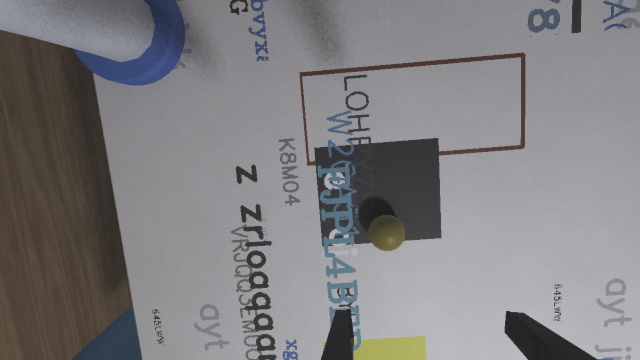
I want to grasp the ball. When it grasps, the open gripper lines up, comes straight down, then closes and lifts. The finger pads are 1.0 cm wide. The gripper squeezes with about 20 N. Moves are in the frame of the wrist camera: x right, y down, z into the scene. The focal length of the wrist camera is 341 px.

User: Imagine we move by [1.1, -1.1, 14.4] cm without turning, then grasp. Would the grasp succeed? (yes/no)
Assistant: yes
